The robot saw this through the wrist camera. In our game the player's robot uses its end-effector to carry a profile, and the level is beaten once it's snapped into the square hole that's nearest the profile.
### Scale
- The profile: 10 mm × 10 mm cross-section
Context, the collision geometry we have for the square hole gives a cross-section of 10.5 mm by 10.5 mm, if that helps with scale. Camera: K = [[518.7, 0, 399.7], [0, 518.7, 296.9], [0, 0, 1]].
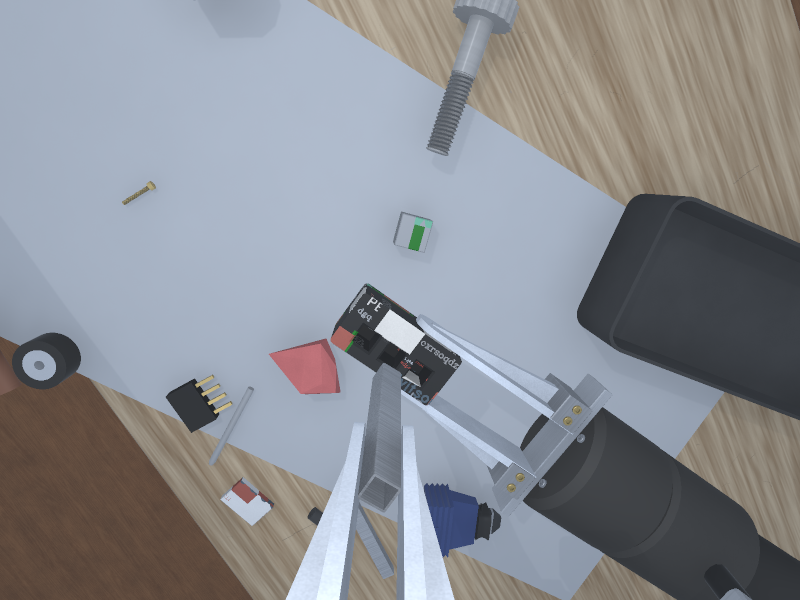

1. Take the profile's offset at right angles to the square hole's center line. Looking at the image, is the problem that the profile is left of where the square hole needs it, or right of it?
It's left of it.
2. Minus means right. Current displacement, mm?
3.3 mm
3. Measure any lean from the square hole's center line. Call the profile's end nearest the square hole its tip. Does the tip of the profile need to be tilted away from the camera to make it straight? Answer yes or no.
yes
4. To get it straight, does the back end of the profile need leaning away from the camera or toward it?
Toward the camera
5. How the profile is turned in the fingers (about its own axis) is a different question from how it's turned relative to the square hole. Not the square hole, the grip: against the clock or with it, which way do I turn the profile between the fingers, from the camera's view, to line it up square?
against
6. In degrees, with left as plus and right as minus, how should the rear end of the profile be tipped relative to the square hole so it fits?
-2°
